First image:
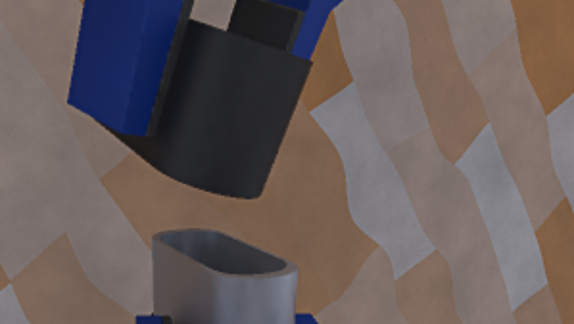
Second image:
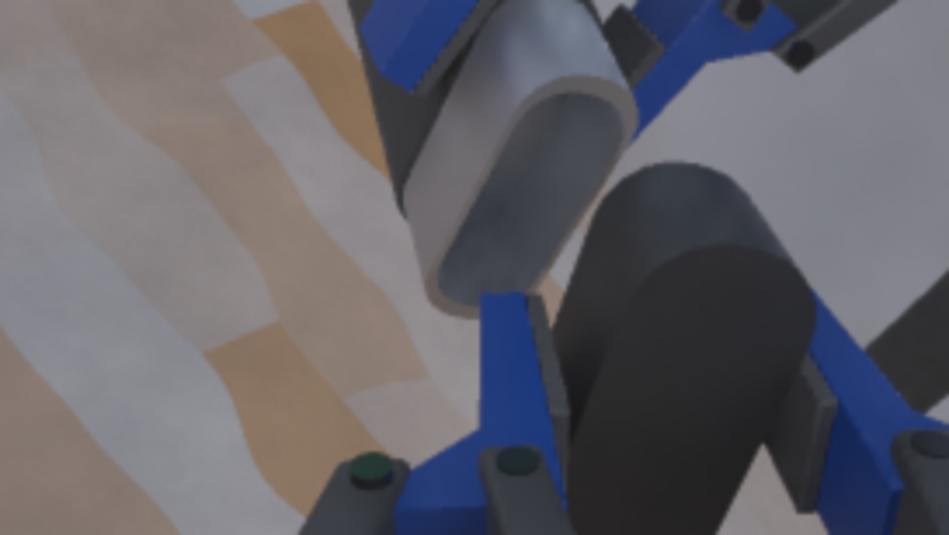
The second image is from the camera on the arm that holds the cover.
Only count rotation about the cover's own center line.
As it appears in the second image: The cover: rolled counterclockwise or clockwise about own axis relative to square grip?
clockwise

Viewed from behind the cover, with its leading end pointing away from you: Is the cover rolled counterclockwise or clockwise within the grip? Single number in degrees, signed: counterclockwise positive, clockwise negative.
-16

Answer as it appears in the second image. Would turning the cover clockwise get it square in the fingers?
no
